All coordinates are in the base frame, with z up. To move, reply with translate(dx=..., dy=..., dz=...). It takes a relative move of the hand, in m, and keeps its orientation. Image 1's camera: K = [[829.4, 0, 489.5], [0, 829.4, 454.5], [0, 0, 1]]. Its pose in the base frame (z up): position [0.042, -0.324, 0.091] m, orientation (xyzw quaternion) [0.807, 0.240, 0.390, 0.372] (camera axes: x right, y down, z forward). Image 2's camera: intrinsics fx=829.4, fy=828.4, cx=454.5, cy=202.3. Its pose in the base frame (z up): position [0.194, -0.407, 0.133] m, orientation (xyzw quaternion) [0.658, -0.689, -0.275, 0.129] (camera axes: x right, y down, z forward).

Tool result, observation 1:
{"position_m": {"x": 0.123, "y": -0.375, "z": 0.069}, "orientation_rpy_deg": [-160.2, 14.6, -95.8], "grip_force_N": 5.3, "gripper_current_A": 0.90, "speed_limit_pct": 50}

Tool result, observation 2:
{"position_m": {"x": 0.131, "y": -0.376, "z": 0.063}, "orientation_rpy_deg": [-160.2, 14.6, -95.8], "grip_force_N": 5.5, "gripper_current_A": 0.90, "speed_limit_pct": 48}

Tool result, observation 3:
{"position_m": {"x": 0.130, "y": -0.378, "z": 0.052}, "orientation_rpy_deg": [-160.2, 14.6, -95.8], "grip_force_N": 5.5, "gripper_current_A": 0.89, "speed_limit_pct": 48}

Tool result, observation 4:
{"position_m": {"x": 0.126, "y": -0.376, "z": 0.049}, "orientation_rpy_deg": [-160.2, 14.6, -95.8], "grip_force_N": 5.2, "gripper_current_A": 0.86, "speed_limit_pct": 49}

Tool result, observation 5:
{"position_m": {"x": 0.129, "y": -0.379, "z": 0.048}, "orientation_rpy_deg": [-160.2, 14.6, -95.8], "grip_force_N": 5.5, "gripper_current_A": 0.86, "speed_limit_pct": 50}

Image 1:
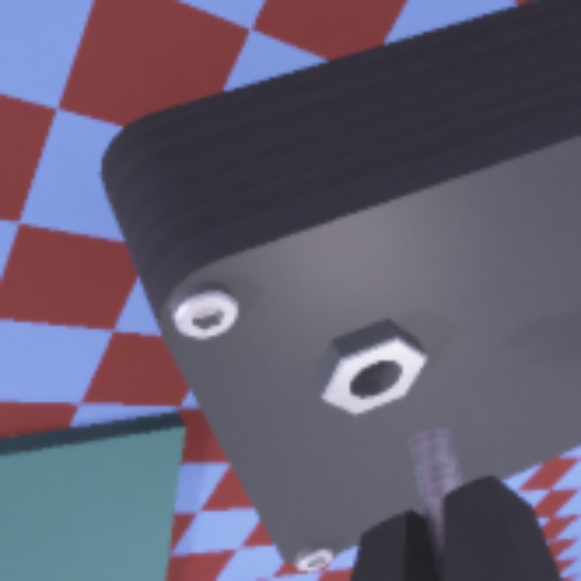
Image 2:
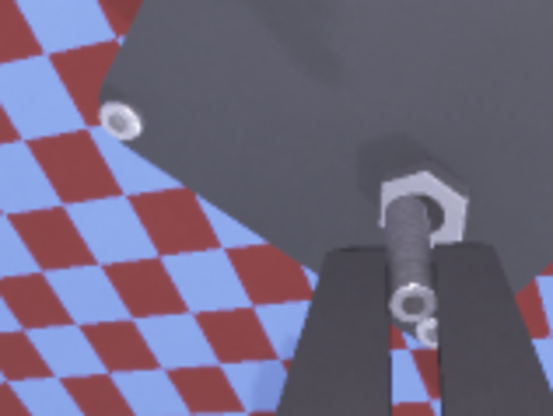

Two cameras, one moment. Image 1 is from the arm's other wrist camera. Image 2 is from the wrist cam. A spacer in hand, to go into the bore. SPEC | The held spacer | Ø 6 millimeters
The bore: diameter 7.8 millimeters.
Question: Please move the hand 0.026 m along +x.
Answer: translate(dx=0.026, dy=0.000, dz=0.000)
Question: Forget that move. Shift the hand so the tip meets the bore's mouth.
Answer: translate(dx=-0.006, dy=0.001, dz=-0.009)
